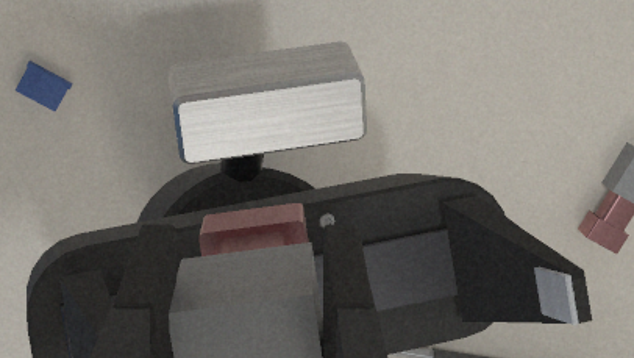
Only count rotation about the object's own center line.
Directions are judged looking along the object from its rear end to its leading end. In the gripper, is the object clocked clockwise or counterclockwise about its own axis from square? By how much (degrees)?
counterclockwise, 8°
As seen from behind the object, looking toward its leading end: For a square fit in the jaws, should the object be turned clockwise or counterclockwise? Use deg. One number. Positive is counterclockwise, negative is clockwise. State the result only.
-8
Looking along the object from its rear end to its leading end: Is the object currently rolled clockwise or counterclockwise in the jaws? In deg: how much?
counterclockwise, 8°
